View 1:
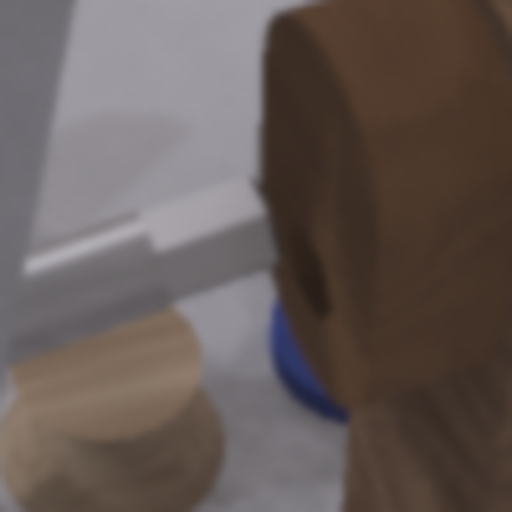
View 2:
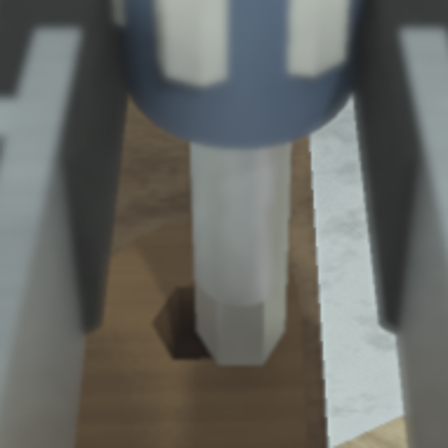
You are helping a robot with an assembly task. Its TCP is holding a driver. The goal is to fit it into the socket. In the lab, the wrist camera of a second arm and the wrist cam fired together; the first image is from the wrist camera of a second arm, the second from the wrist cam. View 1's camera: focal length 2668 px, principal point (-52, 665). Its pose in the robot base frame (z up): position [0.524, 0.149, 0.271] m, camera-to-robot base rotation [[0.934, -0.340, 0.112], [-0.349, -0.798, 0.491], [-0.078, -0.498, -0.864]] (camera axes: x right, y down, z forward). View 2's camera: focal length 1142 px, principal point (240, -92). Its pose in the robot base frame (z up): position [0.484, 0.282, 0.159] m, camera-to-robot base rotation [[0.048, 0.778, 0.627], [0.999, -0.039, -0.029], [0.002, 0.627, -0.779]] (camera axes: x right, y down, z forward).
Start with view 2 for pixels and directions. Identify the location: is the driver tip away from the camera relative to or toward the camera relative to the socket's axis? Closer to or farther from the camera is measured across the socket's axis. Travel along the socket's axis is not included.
toward
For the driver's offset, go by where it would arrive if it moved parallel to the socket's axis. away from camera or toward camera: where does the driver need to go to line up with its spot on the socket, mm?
away from camera, 3 mm
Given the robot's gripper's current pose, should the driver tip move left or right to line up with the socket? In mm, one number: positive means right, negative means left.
-4
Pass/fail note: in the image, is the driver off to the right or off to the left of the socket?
Off to the right
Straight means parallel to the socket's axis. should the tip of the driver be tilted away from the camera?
yes
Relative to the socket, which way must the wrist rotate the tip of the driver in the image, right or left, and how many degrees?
Right, 3 degrees
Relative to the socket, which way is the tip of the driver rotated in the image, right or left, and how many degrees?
Left, 3 degrees
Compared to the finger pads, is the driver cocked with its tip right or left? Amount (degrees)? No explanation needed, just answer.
0°
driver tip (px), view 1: (264, 219)
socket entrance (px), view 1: (309, 271)
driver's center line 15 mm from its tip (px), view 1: (93, 280)
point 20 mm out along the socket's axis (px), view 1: (84, 350)
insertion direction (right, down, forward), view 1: [0.93, -0.34, 0.11]
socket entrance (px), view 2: (197, 321)
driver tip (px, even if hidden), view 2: (240, 333)
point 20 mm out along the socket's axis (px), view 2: (181, 198)
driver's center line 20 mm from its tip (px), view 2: (240, 193)
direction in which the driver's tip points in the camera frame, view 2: [0.00, 0.82, 0.57]
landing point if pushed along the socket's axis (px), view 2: (241, 345)
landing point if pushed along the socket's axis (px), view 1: (288, 211)
